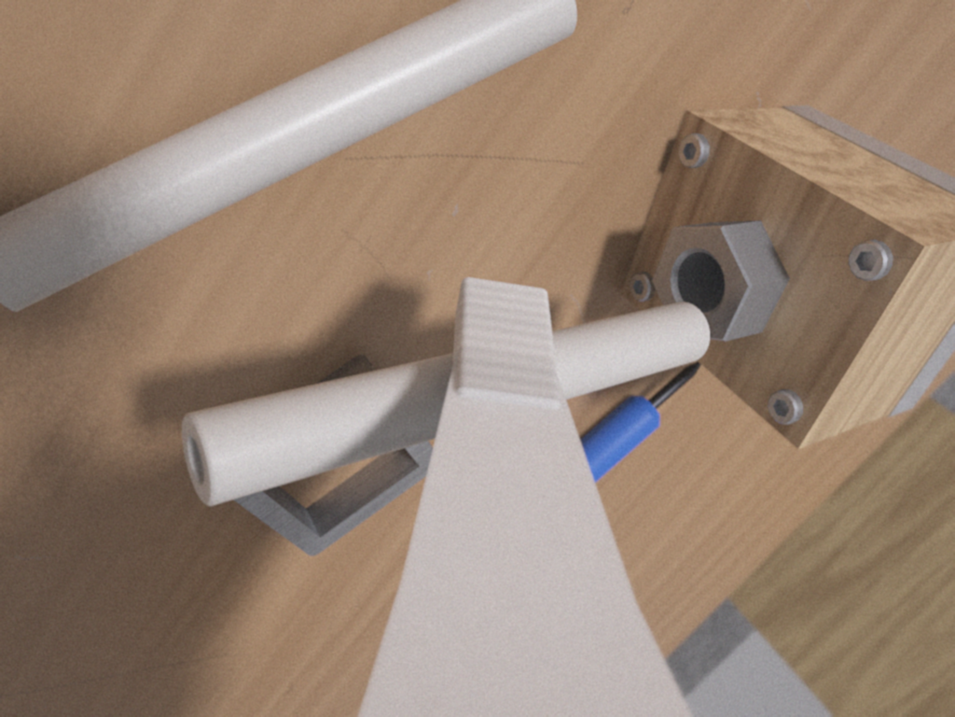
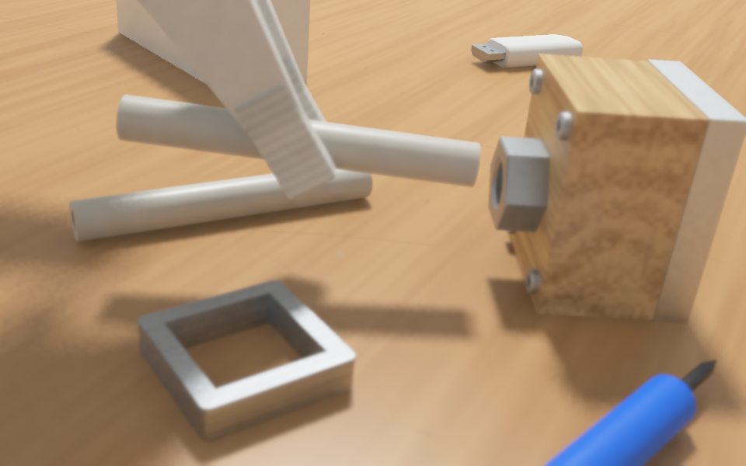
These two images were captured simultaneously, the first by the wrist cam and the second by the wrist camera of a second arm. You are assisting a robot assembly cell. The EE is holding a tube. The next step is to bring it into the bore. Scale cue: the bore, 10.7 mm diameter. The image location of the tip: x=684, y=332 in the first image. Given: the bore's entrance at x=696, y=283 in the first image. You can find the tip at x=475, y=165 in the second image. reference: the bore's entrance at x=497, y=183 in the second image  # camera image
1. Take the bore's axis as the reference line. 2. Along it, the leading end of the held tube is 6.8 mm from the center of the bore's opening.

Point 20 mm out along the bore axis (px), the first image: x=609, y=299
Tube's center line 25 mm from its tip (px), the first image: x=575, y=360
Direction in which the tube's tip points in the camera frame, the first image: [0.81, -0.19, 0.56]
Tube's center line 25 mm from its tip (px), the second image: x=367, y=150
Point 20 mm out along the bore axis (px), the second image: x=413, y=178
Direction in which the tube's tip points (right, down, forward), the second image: [0.99, 0.13, 0.06]
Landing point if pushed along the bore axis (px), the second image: x=504, y=166
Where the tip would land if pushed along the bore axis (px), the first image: x=712, y=325
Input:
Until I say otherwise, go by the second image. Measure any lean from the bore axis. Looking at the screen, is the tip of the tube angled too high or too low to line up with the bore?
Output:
Too low
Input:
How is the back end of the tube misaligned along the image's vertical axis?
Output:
Tilted up
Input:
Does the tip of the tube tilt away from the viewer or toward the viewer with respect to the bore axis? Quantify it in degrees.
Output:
0 degrees
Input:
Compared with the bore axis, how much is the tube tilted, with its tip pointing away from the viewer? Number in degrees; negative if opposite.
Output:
0
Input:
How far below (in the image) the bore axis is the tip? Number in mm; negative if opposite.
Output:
-4
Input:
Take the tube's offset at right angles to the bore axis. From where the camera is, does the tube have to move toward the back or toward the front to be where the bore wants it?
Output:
back
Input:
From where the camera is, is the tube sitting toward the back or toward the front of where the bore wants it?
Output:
front
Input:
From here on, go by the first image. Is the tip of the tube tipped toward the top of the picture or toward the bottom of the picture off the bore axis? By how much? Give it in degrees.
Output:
1 degree up
